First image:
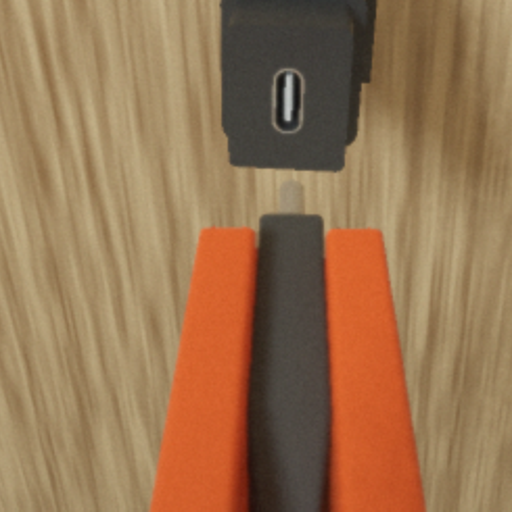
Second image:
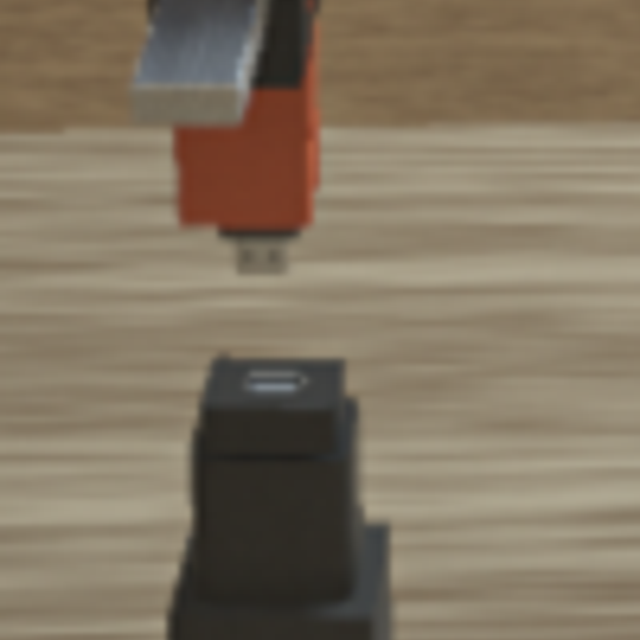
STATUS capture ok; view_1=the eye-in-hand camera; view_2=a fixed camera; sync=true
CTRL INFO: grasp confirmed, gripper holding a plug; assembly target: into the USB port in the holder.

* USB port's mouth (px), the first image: (288, 101)
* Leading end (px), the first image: (291, 211)
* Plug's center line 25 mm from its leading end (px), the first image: (289, 452)
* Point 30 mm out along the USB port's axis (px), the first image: (268, 281)
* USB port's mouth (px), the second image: (273, 382)
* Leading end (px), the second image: (262, 271)
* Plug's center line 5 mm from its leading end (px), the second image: (261, 242)
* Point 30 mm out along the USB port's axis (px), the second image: (265, 207)
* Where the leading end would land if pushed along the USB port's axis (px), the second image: (267, 387)
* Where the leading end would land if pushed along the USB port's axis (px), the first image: (299, 106)
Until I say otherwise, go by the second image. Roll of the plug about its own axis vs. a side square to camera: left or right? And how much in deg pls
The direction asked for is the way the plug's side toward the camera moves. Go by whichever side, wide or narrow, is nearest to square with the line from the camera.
Can't tell exactly from this view: somewhere between 49° left and 5° right. A closer look or another angle would help.
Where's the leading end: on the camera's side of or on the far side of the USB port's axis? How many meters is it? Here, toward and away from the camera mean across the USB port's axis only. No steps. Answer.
Camera's side, 0.001 m
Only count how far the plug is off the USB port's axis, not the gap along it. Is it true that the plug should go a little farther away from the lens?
Yes
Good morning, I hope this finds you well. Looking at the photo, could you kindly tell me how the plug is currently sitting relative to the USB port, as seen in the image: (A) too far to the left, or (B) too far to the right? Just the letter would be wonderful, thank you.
A
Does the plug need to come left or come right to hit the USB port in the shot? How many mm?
Right, 1 mm
